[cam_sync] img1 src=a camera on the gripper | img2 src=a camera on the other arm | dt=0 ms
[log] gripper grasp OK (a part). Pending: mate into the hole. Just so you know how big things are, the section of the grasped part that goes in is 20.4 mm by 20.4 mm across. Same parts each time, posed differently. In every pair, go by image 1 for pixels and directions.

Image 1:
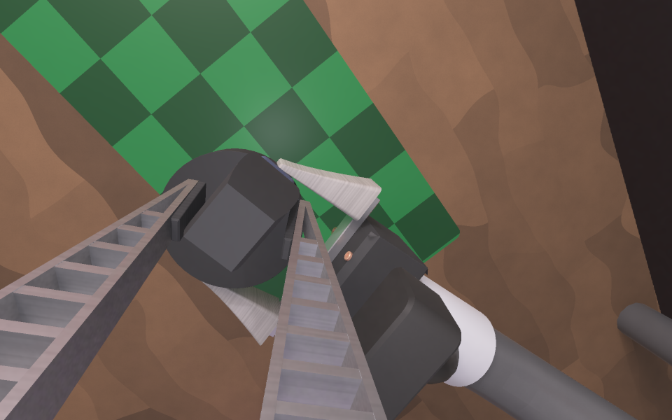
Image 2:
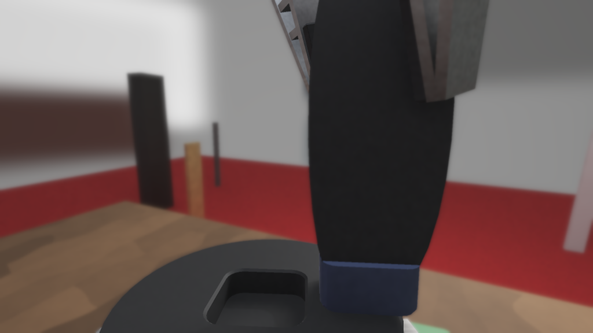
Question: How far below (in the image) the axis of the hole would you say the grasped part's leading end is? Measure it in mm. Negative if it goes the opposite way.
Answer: -19
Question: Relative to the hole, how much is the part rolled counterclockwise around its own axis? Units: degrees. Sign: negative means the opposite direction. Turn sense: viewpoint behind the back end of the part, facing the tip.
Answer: -2
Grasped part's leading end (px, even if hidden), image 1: [265, 184]
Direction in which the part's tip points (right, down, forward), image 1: [-0.06, -0.23, 0.97]

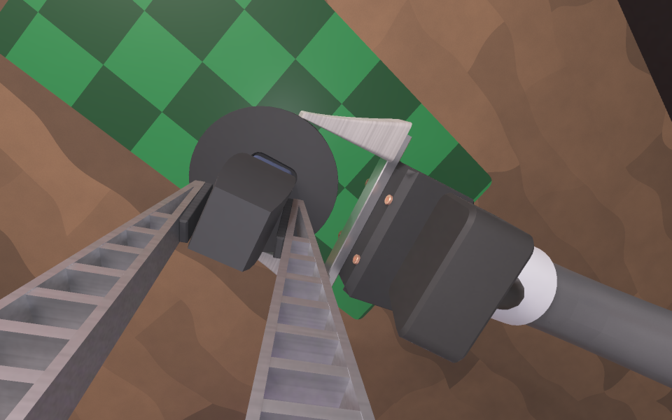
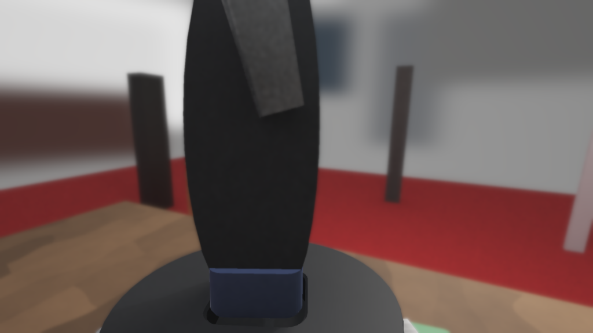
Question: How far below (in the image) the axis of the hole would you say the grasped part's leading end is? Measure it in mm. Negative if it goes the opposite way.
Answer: 0
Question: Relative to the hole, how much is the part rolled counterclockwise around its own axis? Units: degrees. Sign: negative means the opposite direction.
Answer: 2
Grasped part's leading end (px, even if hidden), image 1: [265, 183]
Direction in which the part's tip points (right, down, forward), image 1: [-0.06, -0.25, 0.97]

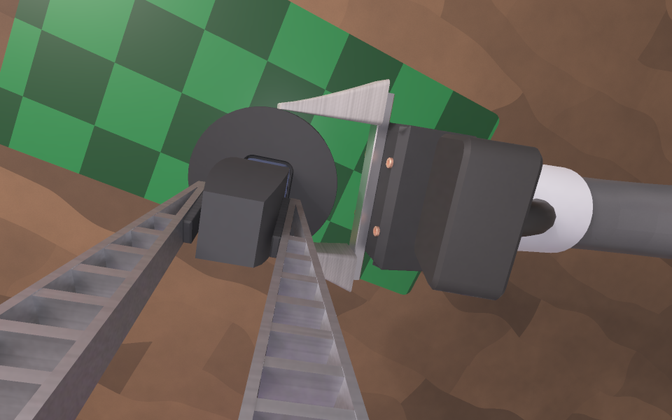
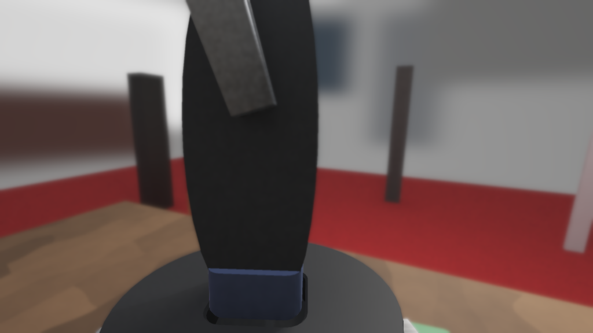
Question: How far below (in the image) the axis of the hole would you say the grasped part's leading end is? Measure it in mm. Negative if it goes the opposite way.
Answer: 0
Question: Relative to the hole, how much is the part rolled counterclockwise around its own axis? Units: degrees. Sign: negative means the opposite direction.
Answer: 0
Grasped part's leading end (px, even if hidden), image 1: [265, 183]
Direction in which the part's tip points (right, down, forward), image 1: [-0.06, -0.25, 0.97]
